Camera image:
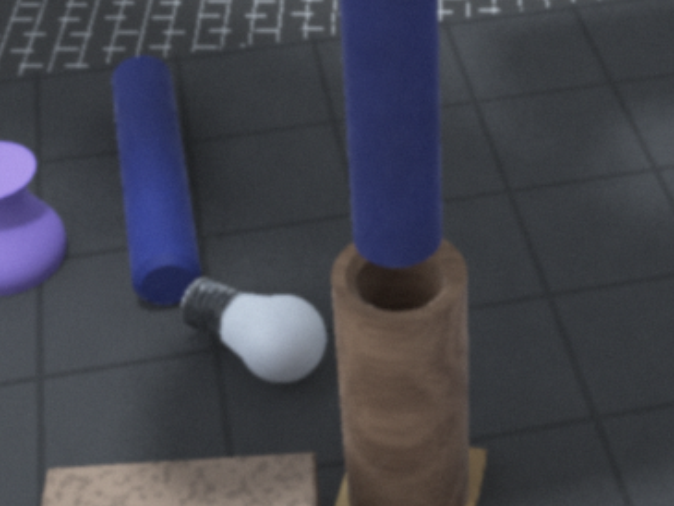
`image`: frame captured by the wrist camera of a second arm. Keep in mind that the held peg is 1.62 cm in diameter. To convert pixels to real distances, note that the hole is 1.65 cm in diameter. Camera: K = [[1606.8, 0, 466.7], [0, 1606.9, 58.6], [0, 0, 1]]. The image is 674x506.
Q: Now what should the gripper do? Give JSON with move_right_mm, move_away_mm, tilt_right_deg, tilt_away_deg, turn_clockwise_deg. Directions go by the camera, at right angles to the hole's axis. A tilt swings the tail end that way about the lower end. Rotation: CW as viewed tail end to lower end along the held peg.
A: {"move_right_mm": 0.0, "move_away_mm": 0.1, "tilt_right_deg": 0, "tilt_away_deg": 0, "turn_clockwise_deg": 0}
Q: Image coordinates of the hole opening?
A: [399, 273]
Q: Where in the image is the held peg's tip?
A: [398, 245]
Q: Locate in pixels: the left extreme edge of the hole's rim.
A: [354, 275]
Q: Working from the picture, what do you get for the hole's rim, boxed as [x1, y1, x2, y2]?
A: [355, 243, 443, 304]
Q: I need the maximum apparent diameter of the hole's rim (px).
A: 88 px
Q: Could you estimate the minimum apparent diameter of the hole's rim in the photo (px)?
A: 60 px
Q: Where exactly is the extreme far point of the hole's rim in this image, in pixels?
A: [398, 243]
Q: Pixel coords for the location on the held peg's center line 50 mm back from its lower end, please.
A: [389, 17]
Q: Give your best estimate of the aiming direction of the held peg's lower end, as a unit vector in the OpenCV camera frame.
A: [0.00, 0.82, 0.58]
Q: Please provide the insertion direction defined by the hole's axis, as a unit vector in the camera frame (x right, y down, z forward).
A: [0.01, 0.82, 0.58]
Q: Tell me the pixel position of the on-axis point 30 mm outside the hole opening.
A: [393, 146]
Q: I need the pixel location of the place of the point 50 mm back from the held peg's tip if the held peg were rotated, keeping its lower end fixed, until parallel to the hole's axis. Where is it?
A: [388, 18]
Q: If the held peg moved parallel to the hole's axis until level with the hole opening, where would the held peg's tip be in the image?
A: [399, 273]
